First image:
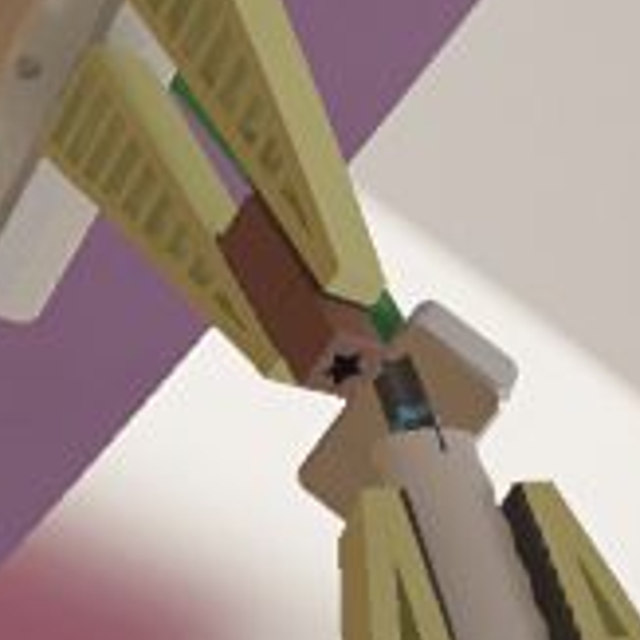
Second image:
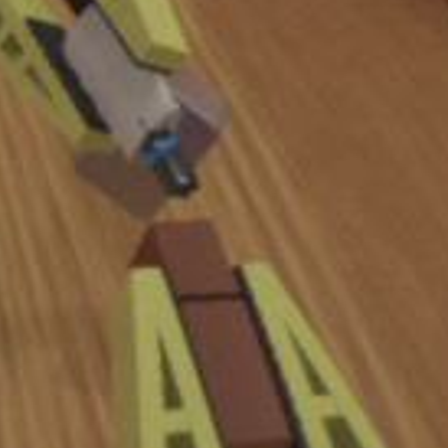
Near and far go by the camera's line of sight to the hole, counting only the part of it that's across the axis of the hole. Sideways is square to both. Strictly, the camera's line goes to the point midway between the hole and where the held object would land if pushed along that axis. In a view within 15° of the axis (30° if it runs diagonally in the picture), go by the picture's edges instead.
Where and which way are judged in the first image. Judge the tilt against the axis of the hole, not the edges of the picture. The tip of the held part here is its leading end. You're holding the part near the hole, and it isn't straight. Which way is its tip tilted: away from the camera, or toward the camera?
toward
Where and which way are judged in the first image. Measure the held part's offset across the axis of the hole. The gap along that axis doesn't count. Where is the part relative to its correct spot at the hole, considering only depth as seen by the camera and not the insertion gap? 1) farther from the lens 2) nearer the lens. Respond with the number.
2
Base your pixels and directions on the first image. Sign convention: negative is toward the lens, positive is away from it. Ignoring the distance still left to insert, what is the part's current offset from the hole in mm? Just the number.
-15.6
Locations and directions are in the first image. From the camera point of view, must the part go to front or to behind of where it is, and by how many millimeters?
To behind, 15.6 mm
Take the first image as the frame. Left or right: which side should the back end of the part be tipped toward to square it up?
Right
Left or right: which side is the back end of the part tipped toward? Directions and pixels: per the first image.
Left
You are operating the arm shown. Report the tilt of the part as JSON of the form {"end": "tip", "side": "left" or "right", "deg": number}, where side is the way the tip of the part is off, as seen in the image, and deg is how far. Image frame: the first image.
{"end": "tip", "side": "right", "deg": 8}
